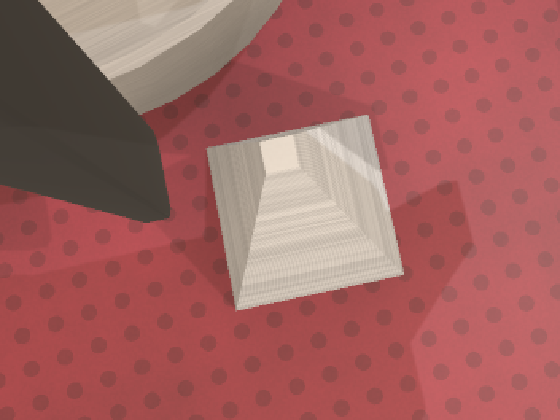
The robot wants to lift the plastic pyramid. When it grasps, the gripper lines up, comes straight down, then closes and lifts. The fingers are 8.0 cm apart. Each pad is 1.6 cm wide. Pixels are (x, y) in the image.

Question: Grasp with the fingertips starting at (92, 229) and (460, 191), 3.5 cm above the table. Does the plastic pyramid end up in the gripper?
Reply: Yes.
